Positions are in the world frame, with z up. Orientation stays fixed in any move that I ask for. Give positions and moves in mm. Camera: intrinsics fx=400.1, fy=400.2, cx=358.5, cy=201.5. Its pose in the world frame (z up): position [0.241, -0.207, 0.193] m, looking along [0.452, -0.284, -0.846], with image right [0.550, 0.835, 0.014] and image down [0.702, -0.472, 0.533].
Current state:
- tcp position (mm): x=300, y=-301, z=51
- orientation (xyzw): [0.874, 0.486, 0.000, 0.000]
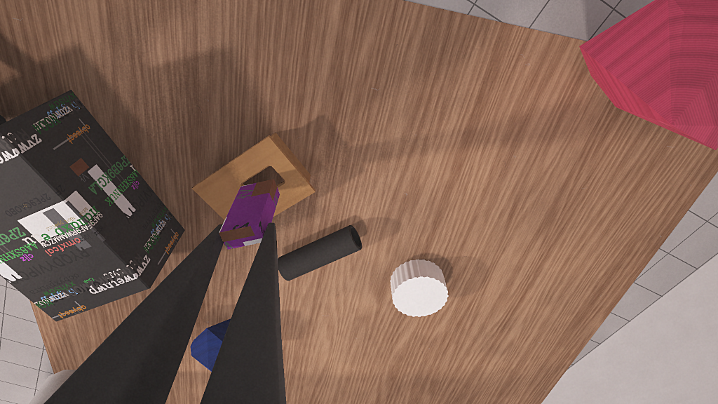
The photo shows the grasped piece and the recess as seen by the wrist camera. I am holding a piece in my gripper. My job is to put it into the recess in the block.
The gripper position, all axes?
x=300, y=-301, z=51
